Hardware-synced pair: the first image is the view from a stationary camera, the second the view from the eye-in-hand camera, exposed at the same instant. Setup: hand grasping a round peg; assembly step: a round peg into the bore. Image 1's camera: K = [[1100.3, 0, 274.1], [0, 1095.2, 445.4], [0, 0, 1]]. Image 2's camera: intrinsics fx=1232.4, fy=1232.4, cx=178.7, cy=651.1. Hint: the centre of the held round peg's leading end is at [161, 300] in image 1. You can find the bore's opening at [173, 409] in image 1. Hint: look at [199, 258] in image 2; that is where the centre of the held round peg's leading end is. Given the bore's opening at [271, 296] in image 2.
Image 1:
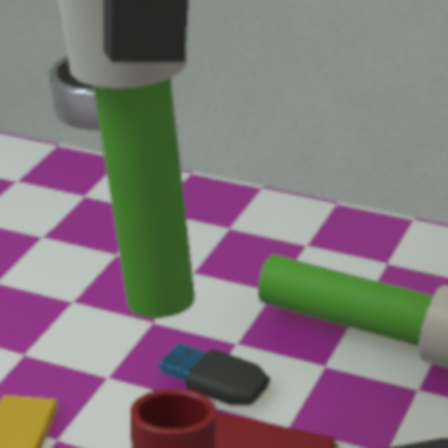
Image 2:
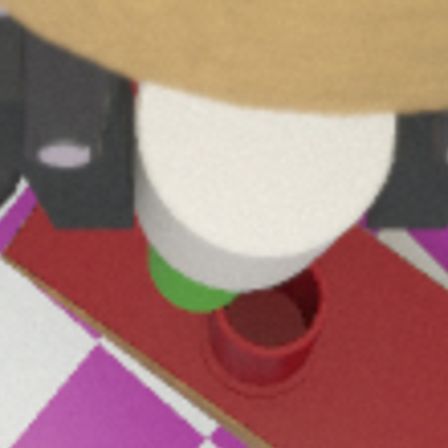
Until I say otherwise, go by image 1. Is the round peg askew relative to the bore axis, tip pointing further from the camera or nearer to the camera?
further
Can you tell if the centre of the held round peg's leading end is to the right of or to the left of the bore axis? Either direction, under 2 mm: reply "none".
left
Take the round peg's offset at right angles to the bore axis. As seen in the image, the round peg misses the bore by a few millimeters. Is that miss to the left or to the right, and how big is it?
To the left, 2.9 mm
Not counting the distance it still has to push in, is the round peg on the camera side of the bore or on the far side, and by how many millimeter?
On the far side, 13.0 mm.
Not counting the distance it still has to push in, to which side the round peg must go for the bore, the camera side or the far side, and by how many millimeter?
To the camera side, 13.0 mm.
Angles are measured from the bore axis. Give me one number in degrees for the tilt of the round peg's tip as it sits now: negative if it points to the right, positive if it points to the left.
-6.2°
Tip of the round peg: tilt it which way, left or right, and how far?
6.2° to the left
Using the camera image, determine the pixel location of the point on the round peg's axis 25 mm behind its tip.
[149, 209]
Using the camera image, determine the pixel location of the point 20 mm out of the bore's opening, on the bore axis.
[173, 339]
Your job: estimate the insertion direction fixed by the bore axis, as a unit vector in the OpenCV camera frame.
[-0.05, 0.84, 0.54]
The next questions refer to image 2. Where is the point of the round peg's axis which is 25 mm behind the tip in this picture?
[213, 231]
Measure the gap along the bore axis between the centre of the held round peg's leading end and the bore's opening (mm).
24.2
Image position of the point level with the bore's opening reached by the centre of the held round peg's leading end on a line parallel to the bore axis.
[198, 296]
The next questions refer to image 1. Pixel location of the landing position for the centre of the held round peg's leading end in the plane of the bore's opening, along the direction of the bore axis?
[162, 383]
